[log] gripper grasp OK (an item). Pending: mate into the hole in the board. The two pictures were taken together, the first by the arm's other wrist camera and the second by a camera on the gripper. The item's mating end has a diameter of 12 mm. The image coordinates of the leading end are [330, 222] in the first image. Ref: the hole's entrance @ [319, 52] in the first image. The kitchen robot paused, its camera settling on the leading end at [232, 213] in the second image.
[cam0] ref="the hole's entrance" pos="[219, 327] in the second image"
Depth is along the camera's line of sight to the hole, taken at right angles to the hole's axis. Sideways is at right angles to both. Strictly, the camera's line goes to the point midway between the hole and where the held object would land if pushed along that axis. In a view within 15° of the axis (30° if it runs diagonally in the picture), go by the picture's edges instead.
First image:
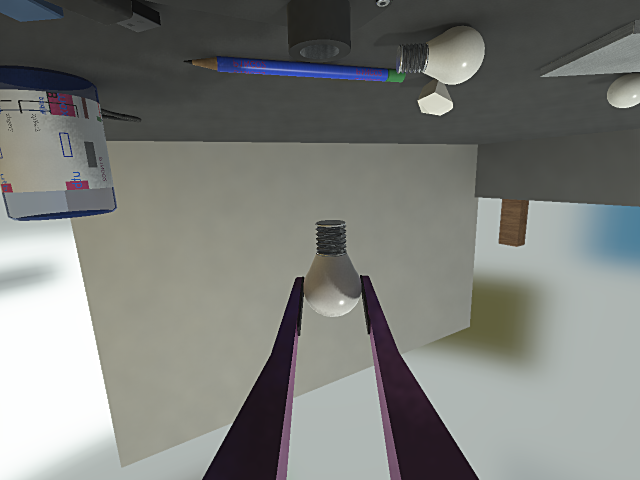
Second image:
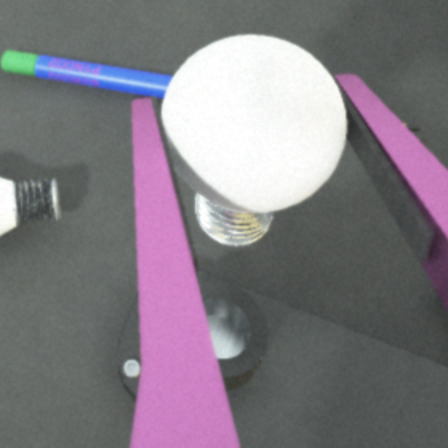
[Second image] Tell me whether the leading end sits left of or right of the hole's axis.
left
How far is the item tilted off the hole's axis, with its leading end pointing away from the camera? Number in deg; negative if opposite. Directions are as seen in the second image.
-1
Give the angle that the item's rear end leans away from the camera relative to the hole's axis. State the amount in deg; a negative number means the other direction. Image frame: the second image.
1
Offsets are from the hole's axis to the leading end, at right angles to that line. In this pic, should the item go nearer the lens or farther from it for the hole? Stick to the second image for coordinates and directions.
Farther
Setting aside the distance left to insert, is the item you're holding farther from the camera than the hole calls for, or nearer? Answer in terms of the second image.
Nearer
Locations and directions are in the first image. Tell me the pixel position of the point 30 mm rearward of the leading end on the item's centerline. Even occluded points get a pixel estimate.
[332, 296]
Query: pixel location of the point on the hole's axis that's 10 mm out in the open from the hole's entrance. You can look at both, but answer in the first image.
[320, 83]
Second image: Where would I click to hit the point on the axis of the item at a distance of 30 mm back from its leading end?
[253, 105]
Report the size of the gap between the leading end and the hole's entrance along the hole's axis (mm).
59 mm
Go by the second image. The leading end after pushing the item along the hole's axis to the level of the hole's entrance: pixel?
[210, 328]
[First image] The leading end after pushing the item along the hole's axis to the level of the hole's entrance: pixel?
[325, 51]
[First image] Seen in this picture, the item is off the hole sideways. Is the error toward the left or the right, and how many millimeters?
Toward the right, 2 mm
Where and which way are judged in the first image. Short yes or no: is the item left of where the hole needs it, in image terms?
No
